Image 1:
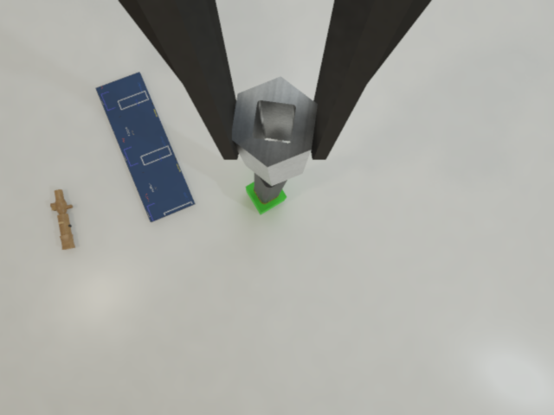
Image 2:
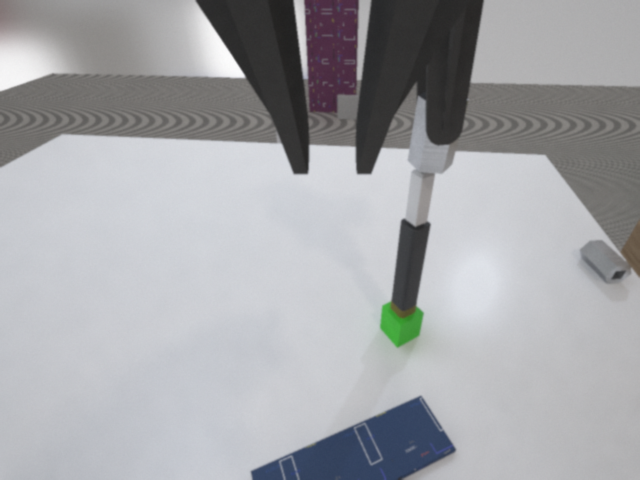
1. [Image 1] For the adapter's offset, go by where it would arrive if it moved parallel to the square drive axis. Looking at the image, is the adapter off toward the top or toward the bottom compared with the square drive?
It's off toward the bottom of the image.
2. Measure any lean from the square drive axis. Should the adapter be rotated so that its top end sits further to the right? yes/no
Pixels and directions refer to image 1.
yes
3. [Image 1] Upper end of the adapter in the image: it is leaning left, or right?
left
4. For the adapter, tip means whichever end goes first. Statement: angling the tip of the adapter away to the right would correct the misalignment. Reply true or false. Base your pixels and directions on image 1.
false
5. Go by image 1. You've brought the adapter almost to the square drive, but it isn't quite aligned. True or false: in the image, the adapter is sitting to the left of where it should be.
True
